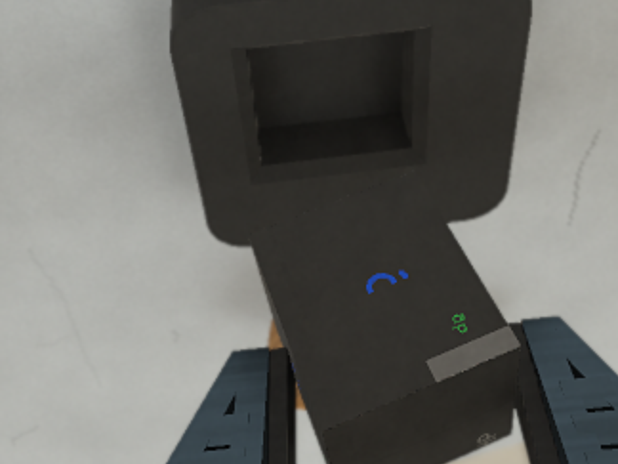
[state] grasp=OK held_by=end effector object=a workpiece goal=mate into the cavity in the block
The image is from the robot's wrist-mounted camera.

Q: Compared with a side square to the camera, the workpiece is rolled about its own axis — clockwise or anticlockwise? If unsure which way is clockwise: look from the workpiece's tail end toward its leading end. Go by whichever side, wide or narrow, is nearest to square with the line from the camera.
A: clockwise

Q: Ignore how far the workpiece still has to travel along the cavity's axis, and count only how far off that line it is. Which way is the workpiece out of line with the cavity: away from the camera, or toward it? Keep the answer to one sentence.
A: It is out of line away from the camera.

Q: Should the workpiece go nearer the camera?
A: Yes

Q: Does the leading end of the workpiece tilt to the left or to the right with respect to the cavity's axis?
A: left

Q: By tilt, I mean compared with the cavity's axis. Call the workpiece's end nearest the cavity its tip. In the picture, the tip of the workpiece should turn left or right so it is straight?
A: right

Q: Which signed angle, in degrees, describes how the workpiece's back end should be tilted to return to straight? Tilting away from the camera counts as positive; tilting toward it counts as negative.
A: -3°

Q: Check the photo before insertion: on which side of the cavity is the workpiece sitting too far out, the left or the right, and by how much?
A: The left, 2.6 mm

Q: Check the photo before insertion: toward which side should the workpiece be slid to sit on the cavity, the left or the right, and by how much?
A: The right, 2.6 mm

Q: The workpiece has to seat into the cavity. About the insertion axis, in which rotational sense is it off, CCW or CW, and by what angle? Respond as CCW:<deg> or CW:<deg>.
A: CCW:4

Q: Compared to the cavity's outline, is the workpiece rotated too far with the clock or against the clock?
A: against
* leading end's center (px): (341, 252)
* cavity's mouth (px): (335, 110)
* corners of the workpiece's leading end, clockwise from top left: (247, 234), (414, 170), (420, 267), (275, 326)
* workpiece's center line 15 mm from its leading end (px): (388, 352)
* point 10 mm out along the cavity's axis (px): (344, 160)
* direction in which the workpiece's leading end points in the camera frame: [-0.34, -0.60, 0.72]
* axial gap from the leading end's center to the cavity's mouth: 21.9 mm
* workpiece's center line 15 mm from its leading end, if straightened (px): (358, 357)
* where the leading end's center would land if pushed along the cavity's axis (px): (322, 134)
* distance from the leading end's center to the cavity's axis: 5.1 mm
